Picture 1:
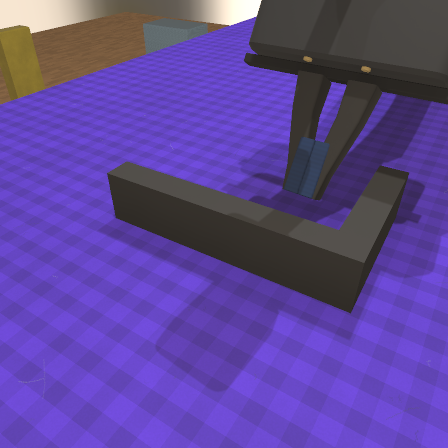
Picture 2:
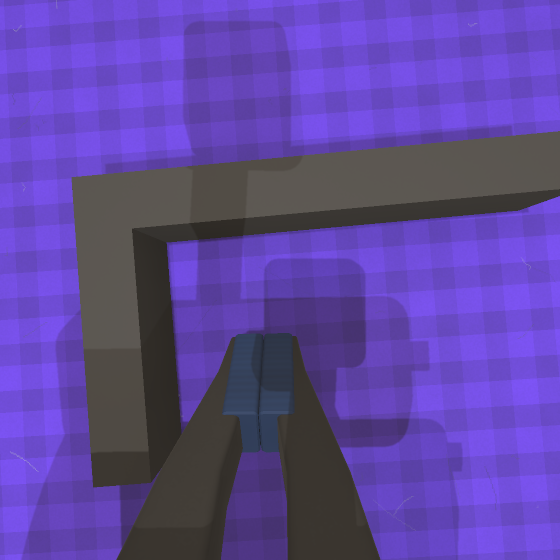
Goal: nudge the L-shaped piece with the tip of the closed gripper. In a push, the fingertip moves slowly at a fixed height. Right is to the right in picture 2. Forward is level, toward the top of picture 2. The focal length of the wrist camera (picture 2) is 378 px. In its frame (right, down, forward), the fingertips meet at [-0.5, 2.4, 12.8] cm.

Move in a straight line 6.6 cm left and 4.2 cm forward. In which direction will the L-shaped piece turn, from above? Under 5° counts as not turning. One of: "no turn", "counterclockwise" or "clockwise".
clockwise
